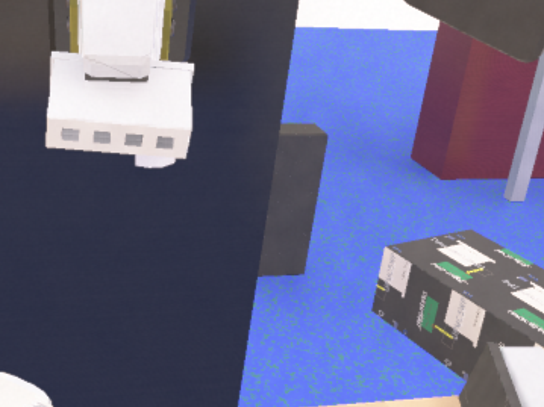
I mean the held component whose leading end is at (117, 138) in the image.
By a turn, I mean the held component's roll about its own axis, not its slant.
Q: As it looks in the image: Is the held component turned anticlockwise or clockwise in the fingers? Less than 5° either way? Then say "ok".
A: ok
